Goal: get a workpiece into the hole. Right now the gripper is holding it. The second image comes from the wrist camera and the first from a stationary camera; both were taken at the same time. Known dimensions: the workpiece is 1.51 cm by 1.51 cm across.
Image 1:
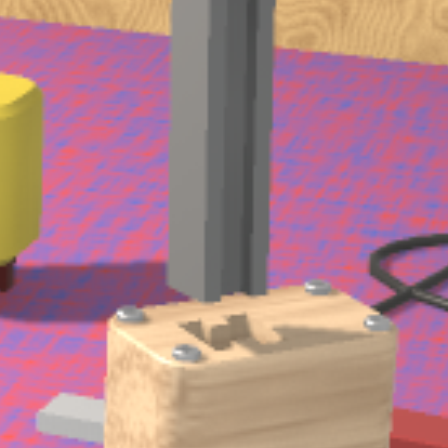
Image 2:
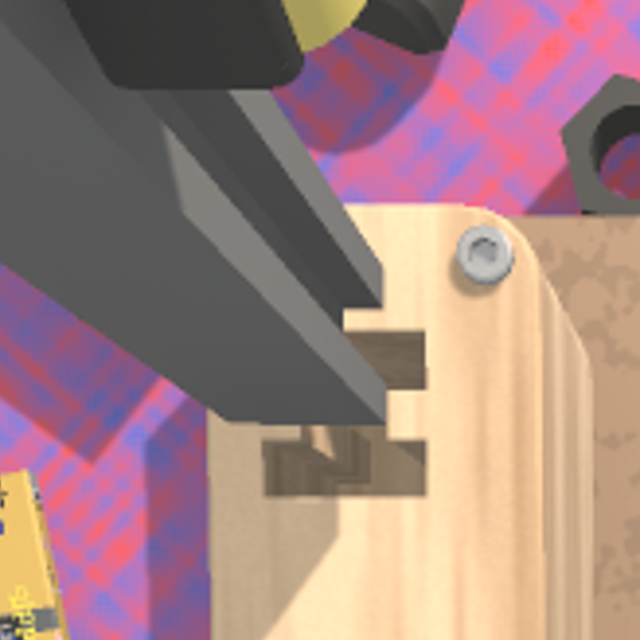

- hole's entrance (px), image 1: [231, 331]
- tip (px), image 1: [217, 290]
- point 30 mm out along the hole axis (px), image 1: [239, 194]
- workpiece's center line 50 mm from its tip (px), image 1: [222, 49]
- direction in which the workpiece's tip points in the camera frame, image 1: [-0.02, 0.93, 0.36]
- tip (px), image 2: [307, 346]
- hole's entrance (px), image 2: [344, 414]
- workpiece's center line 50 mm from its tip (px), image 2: [116, 148]
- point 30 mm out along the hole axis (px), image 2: [241, 337]
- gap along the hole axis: 10.0 mm
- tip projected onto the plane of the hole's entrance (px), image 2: [337, 371]
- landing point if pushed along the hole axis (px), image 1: [215, 335]
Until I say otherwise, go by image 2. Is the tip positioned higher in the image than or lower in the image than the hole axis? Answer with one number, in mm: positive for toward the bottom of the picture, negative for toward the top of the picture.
-4.4
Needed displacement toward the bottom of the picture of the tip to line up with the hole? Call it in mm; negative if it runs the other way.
4.4
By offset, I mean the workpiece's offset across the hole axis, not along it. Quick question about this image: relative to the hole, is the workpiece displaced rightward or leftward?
It's displaced leftward.
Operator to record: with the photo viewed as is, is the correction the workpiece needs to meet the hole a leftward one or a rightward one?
Rightward
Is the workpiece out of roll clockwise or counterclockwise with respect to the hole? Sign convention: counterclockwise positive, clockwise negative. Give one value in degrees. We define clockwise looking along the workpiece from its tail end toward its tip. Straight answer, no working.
0
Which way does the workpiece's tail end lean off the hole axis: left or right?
right
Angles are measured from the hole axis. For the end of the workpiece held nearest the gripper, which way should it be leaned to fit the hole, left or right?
left
